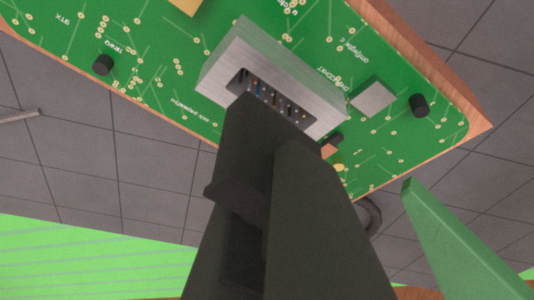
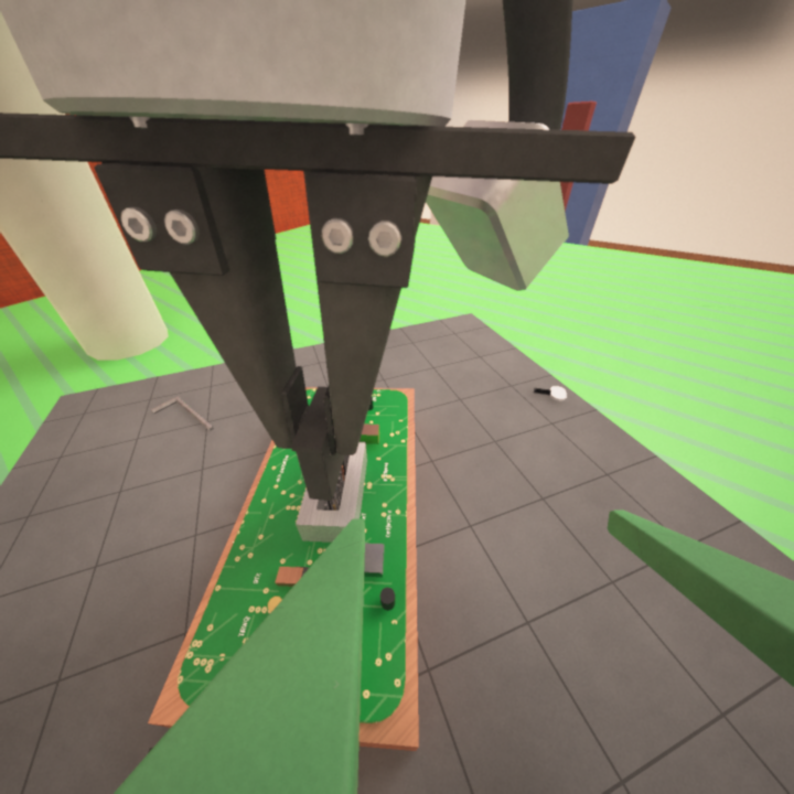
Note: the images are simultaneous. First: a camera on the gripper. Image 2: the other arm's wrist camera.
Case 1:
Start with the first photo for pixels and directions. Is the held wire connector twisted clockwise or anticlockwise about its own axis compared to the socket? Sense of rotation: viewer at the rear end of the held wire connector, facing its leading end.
clockwise
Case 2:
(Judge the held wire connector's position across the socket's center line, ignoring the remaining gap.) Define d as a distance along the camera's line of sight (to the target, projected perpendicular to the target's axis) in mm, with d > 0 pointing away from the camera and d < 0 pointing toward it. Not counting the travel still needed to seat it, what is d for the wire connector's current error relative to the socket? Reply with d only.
1
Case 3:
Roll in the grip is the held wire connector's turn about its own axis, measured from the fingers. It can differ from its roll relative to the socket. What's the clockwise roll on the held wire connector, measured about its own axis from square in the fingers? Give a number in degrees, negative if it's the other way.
0
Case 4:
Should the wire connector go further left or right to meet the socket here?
left
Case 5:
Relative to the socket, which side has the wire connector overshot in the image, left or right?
Right
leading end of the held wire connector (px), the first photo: (275, 127)
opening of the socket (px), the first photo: (272, 104)
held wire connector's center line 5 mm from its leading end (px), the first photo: (275, 140)
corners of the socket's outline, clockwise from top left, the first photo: (242, 66), (318, 119), (298, 135), (223, 87)
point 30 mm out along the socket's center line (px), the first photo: (267, 190)
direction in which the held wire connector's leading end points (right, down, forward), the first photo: [0.06, -0.71, 0.70]
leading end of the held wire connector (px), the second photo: (330, 468)
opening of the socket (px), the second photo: (334, 479)
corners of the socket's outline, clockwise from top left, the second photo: (329, 452), (350, 452), (339, 510), (315, 510)
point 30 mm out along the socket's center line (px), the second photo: (322, 425)
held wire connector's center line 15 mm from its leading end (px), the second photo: (324, 441)
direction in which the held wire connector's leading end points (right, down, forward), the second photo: [0.01, 0.77, 0.64]
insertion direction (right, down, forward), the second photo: [0.03, 0.76, 0.65]
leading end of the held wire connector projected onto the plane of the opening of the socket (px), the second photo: (333, 482)
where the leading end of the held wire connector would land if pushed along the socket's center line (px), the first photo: (276, 107)
